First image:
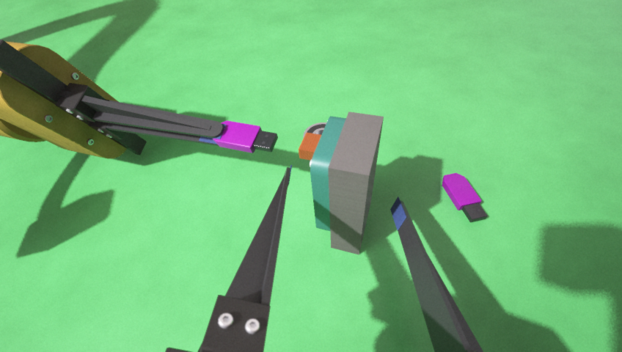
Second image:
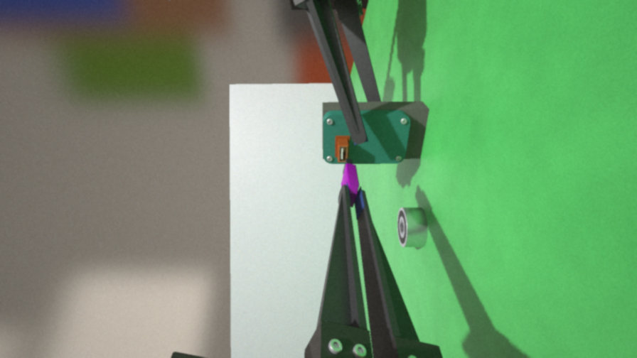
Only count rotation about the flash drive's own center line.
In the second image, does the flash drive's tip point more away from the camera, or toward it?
away

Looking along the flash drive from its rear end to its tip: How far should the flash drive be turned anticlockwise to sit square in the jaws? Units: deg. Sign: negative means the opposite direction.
-8

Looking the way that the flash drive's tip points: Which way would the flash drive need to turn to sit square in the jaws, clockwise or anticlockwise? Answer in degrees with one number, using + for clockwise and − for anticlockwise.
8
